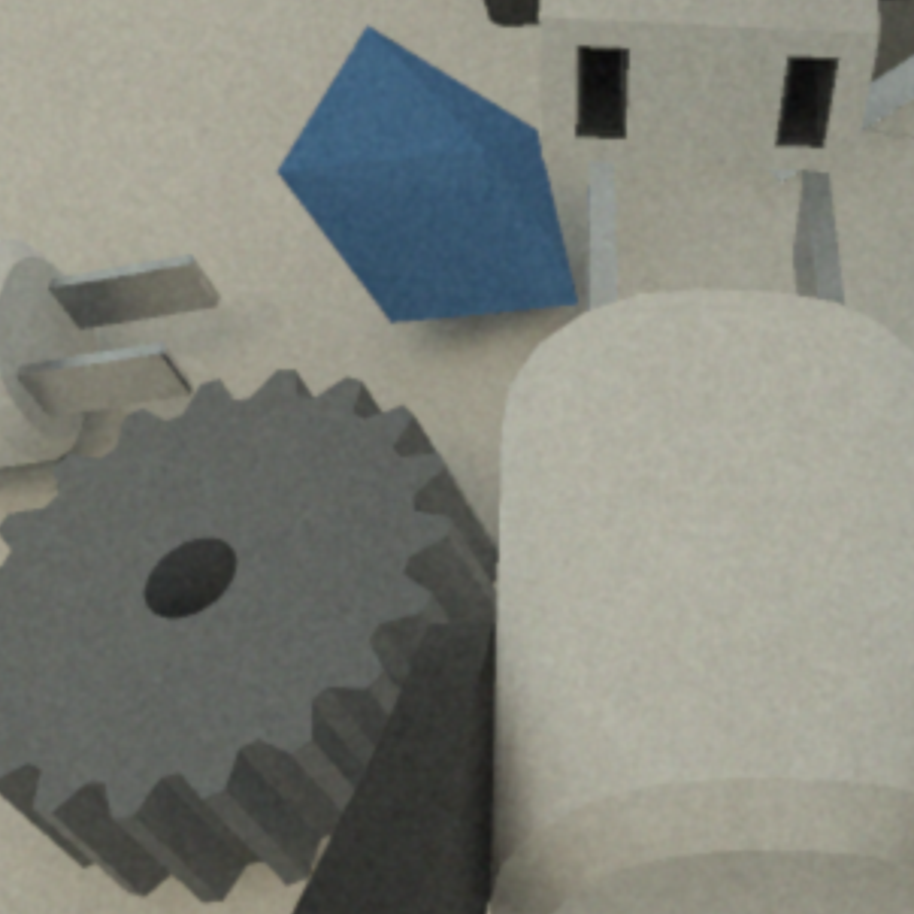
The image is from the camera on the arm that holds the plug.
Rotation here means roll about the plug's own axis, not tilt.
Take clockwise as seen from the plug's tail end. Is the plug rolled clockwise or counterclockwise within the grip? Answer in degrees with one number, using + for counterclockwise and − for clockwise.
-6
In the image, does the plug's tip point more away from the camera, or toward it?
away
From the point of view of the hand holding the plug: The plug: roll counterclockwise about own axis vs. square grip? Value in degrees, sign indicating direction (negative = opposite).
-6
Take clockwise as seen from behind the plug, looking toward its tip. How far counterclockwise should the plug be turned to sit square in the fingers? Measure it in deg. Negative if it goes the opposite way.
6
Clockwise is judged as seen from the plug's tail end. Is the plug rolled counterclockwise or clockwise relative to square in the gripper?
clockwise
